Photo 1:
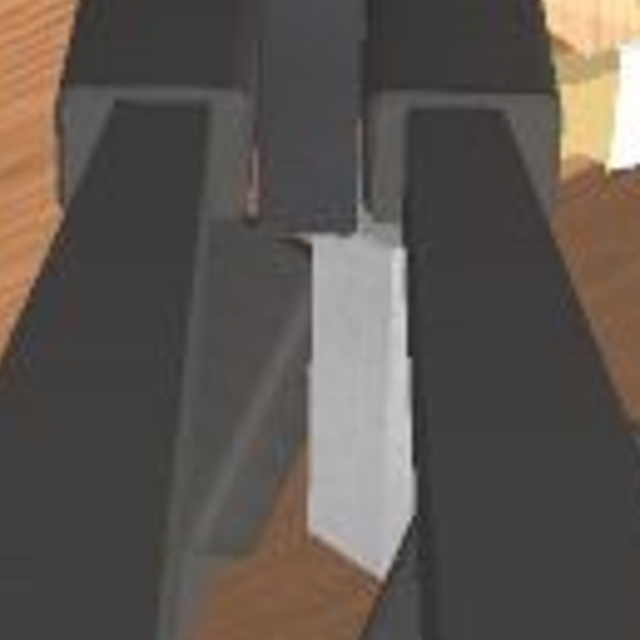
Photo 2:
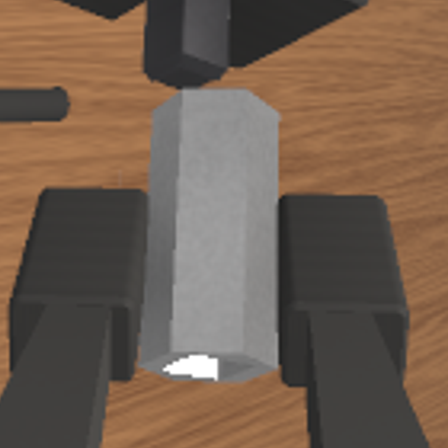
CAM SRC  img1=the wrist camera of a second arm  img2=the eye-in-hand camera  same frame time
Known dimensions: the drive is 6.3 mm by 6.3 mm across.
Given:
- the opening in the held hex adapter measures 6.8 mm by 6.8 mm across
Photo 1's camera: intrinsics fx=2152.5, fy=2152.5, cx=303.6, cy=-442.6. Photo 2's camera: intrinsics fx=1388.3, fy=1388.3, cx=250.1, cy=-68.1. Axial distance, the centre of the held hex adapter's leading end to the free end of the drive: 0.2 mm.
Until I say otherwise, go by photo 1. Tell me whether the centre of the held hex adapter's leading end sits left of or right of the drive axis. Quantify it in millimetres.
right, 7 mm

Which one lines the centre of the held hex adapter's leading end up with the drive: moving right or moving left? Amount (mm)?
left, 7 mm

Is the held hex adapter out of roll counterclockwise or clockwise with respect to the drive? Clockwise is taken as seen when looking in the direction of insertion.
counterclockwise

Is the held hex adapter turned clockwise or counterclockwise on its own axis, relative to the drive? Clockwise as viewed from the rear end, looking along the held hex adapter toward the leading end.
counterclockwise

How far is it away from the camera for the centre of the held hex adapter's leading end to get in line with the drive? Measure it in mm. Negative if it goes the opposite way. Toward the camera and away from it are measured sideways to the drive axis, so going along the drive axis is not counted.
-3

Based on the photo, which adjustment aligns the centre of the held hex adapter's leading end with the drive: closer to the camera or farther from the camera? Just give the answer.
closer
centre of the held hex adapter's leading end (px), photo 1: (409, 189)
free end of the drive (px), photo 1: (306, 214)
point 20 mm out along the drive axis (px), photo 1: (302, 467)
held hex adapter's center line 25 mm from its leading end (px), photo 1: (398, 496)
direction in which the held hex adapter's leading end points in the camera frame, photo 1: [0.01, -0.94, -0.34]
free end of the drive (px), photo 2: (184, 80)
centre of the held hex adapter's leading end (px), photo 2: (215, 109)
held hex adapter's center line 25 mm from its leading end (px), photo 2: (208, 357)
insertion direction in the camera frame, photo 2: [0.02, -0.86, 0.51]
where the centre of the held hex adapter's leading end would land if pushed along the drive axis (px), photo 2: (216, 107)
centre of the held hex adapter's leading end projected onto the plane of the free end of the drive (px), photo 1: (409, 187)
